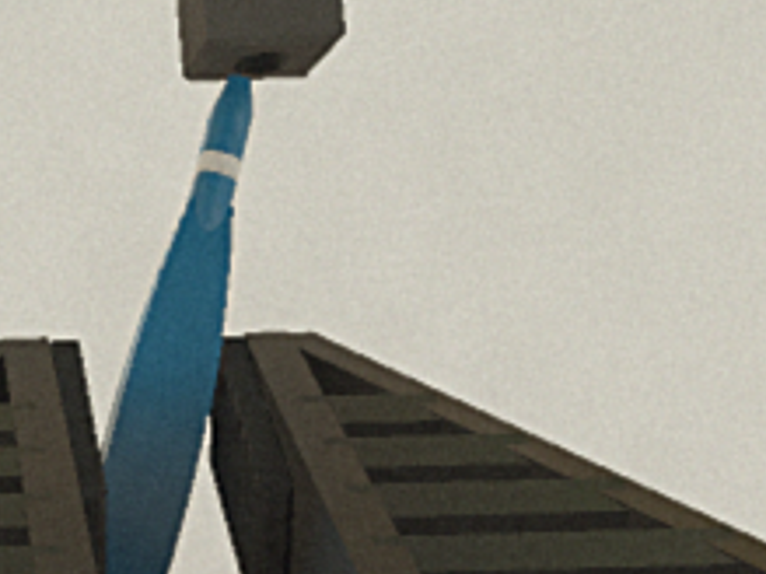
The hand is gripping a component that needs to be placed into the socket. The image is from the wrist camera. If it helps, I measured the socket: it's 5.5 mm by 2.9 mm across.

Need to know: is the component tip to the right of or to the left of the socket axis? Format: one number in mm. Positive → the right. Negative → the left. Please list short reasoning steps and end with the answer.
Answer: Tip at (238, 83), socket at (261, 63)
Gap along the axis ≈ 1.3 mm
Pushed straight in, it lands at (236, 61)
Its miss has a component of 25.0 px to the left
Scale that way ≈ 18.13 px/mm
Offset = 25.0 / 18.13 = 1.4 mm
=> -1.4

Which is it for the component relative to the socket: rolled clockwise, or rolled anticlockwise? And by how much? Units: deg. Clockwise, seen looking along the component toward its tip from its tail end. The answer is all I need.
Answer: 1° anticlockwise

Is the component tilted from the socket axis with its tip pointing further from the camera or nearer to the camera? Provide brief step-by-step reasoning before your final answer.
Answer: If it were straight, the component would be seen about 79° from end-on
It's seen about 71° from end-on
Its tail end leans 79 - 71 = 8° nearer to the camera, so its tip points further from the camera
=> Further

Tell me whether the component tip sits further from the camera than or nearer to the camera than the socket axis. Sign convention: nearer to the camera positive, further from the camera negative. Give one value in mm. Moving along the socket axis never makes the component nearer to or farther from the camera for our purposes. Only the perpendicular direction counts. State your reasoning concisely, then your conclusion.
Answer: Tip at (238, 83), socket at (261, 63)
Gap along the axis ≈ 1.3 mm
Pushed straight in, it lands at (236, 61)
Its miss has a component of 4.0 px nearer to the camera
Scale that way ≈ 3.65 px/mm
Offset = 4.0 / 3.65 = 1.1 mm
=> 1.1

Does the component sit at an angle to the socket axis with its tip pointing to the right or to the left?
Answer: Right
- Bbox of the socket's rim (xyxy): [232, 52, 291, 73]
